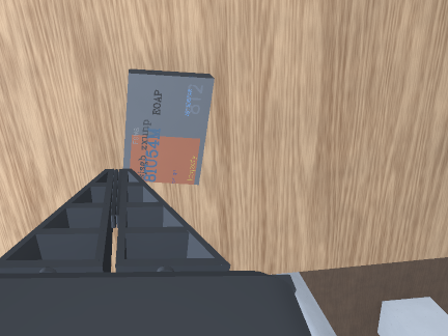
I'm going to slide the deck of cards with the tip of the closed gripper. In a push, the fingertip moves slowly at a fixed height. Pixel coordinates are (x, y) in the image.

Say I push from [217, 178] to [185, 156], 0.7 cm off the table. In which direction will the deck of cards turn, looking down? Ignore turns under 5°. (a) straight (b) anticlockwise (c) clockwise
c

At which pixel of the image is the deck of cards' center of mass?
[164, 128]

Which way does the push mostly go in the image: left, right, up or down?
left
